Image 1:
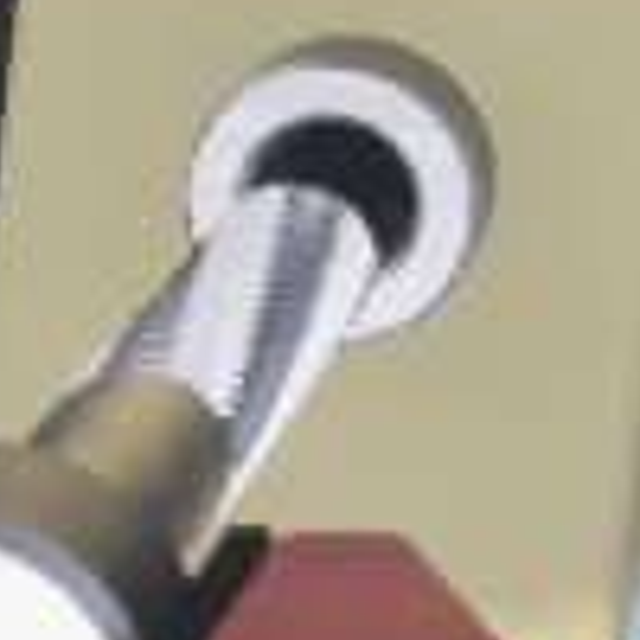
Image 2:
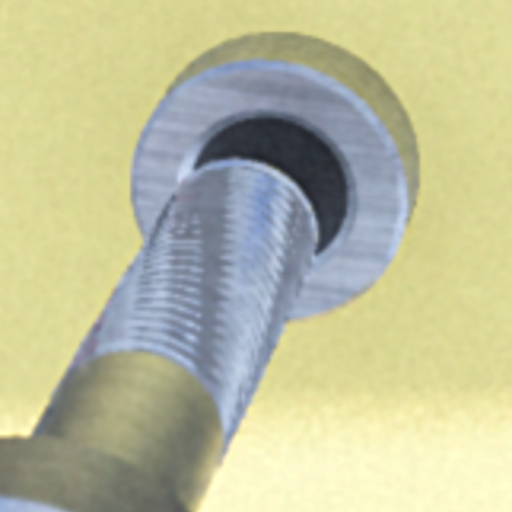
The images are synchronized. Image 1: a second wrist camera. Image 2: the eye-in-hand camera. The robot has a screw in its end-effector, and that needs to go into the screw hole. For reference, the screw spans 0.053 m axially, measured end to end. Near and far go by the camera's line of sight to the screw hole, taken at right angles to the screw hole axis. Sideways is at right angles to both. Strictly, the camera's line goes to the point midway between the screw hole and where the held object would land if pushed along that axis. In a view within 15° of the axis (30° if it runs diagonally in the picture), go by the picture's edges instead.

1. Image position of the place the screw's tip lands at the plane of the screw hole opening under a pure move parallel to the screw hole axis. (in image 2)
[266, 185]
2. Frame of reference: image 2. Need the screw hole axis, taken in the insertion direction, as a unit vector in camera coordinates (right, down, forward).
[0.00, -0.36, 0.93]
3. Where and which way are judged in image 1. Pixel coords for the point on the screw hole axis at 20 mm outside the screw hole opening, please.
[229, 330]
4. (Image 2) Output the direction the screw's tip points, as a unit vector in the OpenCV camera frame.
[0.00, -0.36, 0.93]
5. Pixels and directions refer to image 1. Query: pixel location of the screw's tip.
[295, 260]
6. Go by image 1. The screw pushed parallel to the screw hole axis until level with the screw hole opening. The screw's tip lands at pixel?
[329, 217]
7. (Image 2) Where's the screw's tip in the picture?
[242, 231]
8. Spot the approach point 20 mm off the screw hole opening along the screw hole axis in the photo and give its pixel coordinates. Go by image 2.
[199, 328]
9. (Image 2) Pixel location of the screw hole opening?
[267, 196]
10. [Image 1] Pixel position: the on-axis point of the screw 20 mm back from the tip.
[185, 399]
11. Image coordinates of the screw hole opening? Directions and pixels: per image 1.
[328, 205]
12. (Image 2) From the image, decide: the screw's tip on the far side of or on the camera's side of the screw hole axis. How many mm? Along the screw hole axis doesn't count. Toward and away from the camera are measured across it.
0.5 mm to the camera's side
